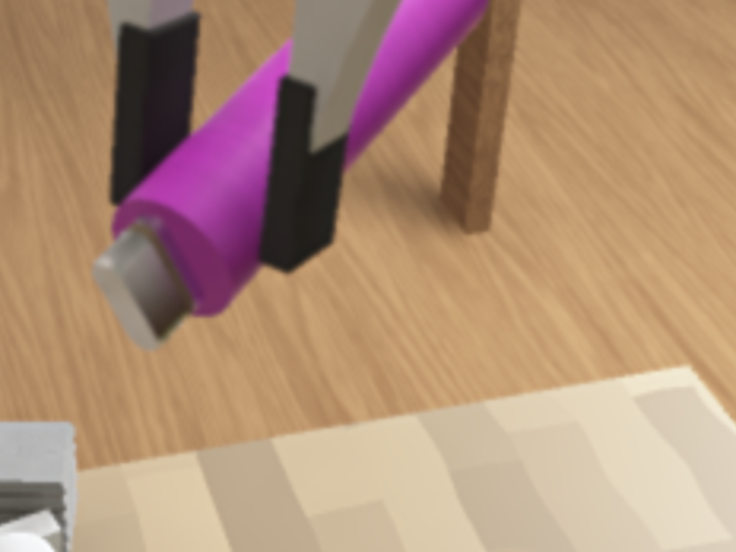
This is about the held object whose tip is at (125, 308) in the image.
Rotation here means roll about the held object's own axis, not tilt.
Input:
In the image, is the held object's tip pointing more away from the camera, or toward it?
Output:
Toward
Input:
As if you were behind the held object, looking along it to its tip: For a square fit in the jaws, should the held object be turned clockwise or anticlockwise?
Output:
Anticlockwise
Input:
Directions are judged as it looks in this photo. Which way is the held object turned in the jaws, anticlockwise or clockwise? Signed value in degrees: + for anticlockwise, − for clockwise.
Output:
25
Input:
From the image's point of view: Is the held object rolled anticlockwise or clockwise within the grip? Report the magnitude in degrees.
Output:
Anticlockwise, 25°
